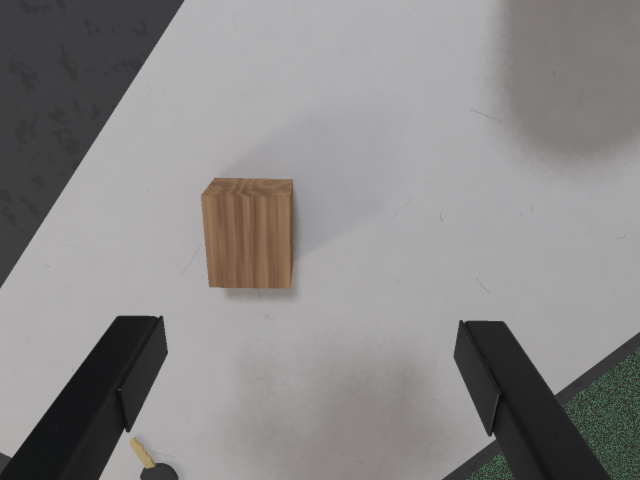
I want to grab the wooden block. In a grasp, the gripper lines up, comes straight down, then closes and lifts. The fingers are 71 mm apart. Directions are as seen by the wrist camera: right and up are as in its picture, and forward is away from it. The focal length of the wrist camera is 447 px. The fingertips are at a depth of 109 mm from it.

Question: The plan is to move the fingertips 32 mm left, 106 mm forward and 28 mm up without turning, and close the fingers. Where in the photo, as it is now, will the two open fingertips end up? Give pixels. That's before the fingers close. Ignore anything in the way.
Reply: (175, 229) and (322, 232)

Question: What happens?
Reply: It's held firmly, and lifts cleanly.

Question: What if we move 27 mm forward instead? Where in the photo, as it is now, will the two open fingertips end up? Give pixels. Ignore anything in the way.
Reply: (196, 315) and (429, 319)

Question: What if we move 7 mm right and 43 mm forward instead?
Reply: (228, 308) and (437, 311)

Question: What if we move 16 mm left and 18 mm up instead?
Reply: (99, 259) and (390, 264)

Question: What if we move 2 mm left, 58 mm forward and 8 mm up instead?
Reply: (214, 281) and (403, 284)

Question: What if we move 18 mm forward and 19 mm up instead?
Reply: (187, 253) and (437, 257)
